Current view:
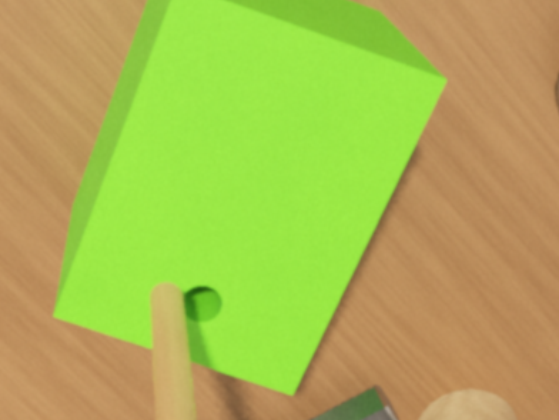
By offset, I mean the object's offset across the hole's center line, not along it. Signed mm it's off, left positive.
4.8 mm
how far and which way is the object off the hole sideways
4.8 mm left
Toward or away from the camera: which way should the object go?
Away from the camera
